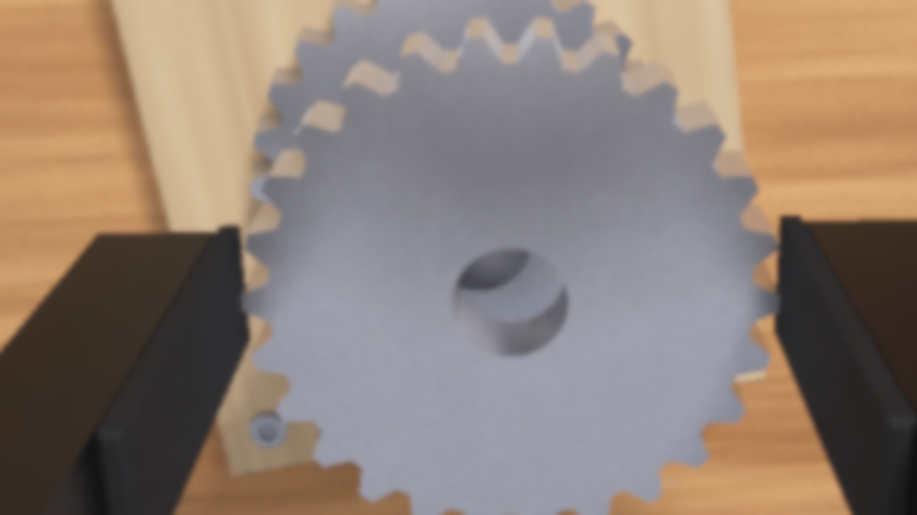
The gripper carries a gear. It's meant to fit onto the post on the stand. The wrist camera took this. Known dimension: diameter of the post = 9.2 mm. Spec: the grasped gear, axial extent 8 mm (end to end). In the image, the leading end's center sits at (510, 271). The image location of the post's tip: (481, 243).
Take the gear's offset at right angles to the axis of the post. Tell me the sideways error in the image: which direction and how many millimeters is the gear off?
Right, 1.9 mm
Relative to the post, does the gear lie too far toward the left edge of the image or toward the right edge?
It lies too far toward the right edge.
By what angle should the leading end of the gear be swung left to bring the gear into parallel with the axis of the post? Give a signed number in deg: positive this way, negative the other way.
+5.9
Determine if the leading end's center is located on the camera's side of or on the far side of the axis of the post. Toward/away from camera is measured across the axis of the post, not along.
Far side
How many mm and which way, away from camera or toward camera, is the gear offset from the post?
0.7 mm away from the camera.
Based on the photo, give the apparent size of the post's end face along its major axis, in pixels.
102 px
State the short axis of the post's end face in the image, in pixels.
96 px
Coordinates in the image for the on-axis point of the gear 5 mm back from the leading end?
(510, 292)
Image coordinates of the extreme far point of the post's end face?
(493, 289)
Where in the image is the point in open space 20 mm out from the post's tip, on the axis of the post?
(502, 328)
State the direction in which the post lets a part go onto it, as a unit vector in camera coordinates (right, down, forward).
[-0.09, -0.36, 0.93]
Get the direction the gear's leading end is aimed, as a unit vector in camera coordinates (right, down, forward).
[0.01, -0.36, 0.93]
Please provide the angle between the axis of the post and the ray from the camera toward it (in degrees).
19.6°
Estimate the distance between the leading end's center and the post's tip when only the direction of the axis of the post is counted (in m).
0.0067 m
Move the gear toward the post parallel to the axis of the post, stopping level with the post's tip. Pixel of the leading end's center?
(503, 245)
